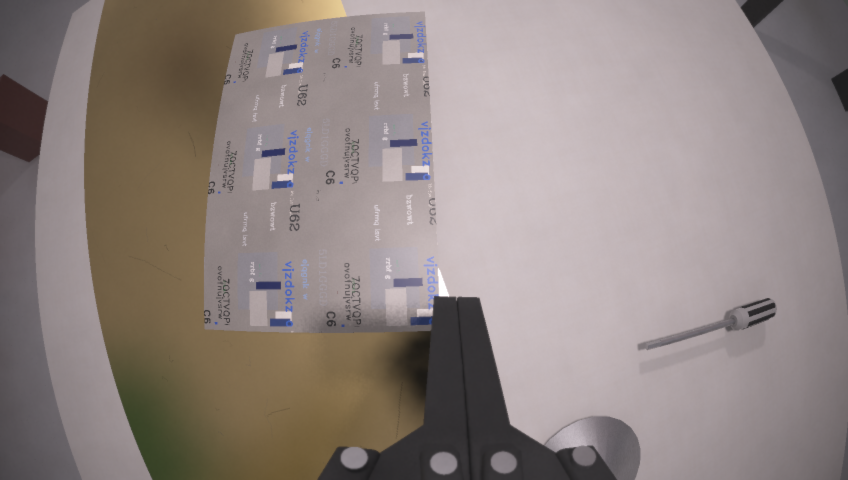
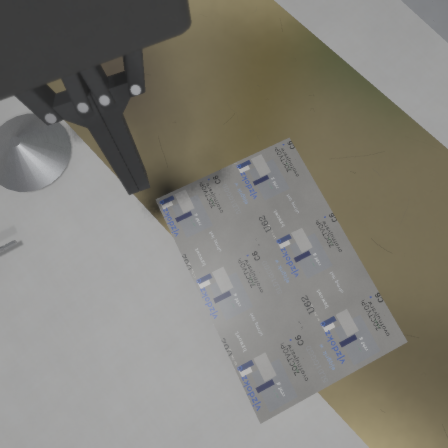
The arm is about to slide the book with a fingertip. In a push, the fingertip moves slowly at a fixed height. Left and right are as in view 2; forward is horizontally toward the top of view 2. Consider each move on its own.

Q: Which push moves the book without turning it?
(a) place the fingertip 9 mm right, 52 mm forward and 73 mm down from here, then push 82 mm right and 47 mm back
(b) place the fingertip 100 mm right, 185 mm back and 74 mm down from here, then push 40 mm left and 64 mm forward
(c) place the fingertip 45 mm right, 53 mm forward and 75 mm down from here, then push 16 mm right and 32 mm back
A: (c)

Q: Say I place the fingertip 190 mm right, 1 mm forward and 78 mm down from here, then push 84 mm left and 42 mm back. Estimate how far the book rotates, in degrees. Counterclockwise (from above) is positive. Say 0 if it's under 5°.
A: 0

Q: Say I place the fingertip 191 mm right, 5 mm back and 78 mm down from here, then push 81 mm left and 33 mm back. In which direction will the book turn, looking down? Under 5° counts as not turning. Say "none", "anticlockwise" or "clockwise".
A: none
